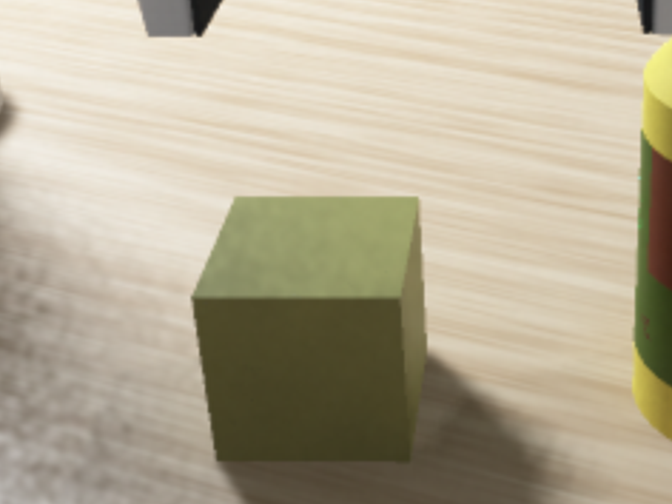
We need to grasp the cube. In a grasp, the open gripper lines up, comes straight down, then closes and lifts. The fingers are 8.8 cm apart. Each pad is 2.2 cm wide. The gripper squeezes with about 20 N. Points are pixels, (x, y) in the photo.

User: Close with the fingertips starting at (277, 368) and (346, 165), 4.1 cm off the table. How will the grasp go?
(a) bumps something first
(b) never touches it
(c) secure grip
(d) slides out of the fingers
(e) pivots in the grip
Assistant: c
